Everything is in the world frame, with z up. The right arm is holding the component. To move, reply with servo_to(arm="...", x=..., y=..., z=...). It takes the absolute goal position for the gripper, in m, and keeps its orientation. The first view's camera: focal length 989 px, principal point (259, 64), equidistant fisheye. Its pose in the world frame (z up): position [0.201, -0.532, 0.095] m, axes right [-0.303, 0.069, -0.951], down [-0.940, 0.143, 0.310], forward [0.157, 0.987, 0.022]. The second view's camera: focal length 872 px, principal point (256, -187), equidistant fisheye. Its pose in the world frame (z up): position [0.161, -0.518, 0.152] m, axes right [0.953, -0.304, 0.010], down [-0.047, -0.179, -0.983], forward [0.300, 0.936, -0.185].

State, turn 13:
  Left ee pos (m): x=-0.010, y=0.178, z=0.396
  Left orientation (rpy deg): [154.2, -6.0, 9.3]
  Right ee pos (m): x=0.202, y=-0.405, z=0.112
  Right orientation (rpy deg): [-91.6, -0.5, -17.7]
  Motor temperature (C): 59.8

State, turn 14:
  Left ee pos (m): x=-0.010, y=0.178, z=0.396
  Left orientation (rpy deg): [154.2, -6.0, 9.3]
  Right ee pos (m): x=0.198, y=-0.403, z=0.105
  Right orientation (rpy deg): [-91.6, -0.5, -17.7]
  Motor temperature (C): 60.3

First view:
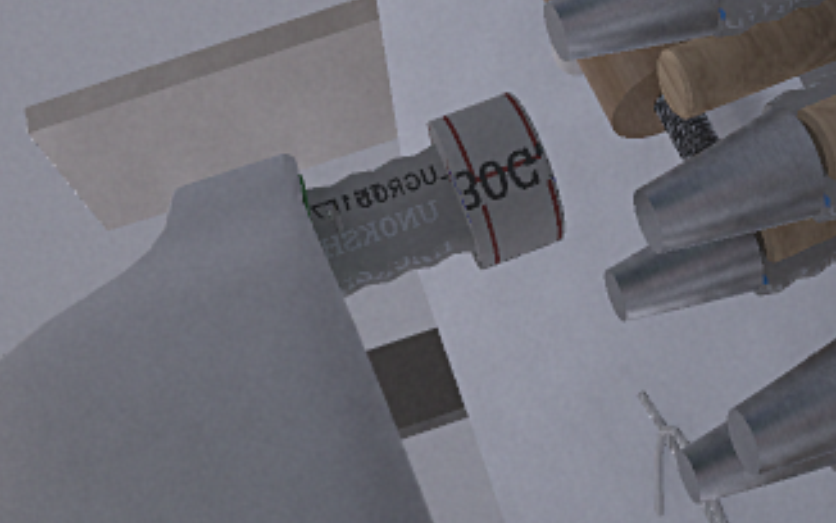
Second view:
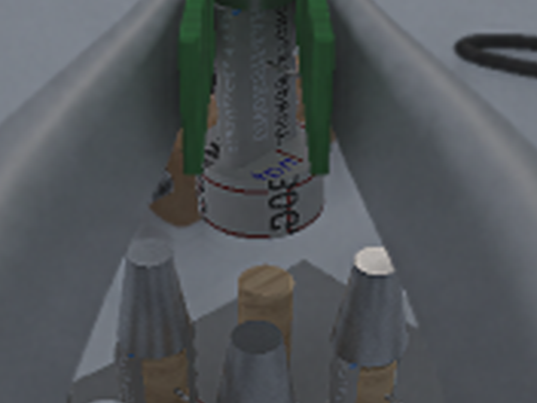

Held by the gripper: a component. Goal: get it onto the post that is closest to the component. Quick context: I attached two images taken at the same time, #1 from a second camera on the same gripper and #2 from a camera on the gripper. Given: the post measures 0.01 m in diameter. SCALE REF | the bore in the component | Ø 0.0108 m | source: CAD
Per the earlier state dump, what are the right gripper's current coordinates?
x=0.198, y=-0.403, z=0.105
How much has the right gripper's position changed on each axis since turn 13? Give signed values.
x=-0.004, y=0.002, z=-0.007
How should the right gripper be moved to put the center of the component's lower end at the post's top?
servo_to(arm="right", x=0.202, y=-0.395, z=0.081)
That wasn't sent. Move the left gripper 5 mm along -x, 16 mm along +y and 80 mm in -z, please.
servo_to(arm="left", x=-0.015, y=0.194, z=0.316)
